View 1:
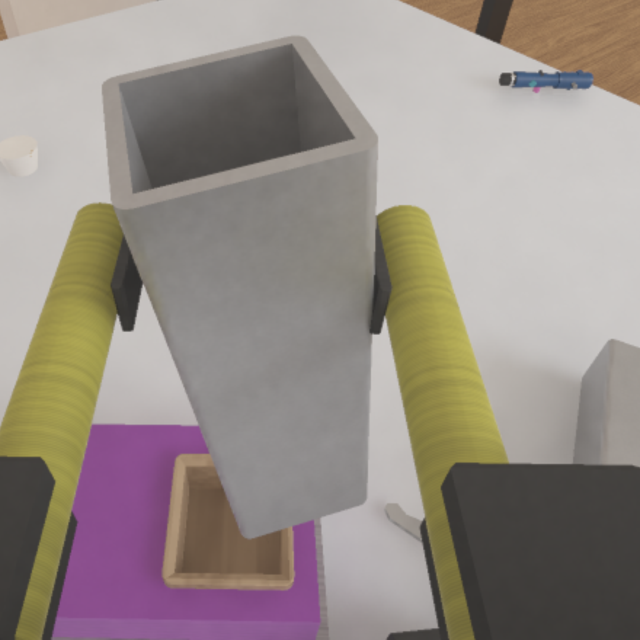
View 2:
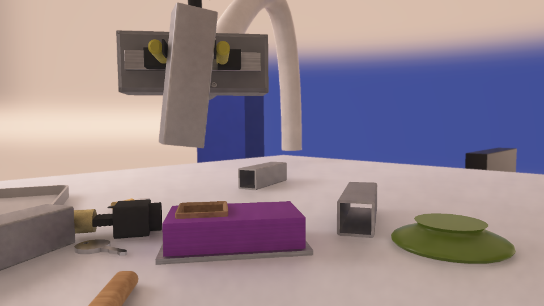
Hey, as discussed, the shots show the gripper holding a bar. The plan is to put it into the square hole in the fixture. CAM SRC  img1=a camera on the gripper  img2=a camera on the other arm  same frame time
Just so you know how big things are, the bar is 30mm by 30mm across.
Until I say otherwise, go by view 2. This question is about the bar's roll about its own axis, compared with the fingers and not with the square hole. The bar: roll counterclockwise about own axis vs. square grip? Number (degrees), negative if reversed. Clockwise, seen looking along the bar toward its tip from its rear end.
+14
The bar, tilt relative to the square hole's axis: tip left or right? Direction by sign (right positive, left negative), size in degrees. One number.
-7
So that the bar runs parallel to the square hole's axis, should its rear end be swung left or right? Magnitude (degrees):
left, 7 degrees
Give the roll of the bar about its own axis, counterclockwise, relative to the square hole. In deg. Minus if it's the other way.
+14
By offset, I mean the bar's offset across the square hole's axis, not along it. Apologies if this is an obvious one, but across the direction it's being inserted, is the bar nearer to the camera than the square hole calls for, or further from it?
further
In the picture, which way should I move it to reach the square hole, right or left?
right
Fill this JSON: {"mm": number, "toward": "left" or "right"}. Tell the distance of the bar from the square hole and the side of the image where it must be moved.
{"mm": 15.3, "toward": "right"}
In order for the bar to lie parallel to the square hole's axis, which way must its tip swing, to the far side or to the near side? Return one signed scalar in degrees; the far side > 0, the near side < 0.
0
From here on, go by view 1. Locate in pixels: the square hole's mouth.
(230, 514)
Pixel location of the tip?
(288, 458)
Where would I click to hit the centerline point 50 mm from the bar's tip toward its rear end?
(266, 338)
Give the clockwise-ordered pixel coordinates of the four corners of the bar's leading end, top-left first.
(217, 420), (327, 388), (370, 502), (242, 541)
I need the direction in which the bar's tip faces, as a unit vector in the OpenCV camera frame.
[0.13, 0.72, 0.68]
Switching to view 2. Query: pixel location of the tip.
(180, 145)
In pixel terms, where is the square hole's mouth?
(202, 206)
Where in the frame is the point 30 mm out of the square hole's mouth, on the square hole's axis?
(201, 167)
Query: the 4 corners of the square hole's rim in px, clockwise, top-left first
(183, 203), (222, 201), (223, 210), (180, 212)
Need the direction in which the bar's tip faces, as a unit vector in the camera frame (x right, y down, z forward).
[-0.11, 0.99, 0.05]
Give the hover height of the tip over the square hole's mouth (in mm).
47.2 mm
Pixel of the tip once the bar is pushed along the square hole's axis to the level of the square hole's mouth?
(182, 206)
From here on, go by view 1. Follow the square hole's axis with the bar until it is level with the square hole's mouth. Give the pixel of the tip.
(281, 530)
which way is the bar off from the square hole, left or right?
right
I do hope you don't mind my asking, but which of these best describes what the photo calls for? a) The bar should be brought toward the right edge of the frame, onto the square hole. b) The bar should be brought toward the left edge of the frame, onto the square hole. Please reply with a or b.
b
